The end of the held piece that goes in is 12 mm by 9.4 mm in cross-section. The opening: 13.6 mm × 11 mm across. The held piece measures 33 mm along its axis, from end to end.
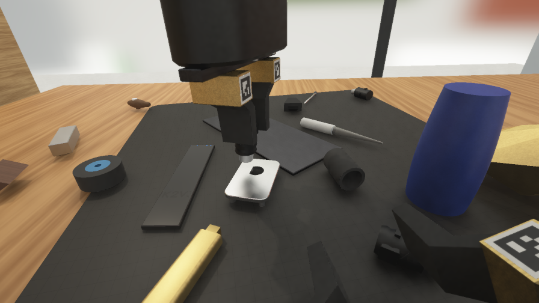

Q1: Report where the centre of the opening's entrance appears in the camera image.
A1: [255, 170]
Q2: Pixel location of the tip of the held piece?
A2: [245, 158]
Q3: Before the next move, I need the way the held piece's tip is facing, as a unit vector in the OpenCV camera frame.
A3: [-0.06, 0.81, 0.58]
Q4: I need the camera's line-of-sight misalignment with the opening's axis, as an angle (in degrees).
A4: 57
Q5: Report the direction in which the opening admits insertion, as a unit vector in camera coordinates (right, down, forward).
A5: [0.02, 0.88, 0.48]
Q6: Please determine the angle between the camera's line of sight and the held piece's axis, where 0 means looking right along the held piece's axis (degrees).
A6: 53
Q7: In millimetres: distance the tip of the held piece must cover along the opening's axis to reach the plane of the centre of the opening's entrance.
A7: 11.4 mm
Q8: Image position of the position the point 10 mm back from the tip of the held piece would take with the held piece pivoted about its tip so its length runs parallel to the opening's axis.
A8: [245, 147]
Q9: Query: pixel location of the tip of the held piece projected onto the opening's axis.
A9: [255, 158]
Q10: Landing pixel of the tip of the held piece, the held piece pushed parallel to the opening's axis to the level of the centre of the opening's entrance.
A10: [246, 170]
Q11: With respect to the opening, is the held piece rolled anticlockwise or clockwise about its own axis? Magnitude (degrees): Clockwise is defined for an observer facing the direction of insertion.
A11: Hard to tell from this view: probably between 23° clockwise and 7° anticlockwise. I'd look again from closer, or from another side.
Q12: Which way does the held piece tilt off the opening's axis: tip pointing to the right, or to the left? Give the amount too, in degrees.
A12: 4° left
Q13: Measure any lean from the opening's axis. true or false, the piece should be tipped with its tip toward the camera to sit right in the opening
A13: true
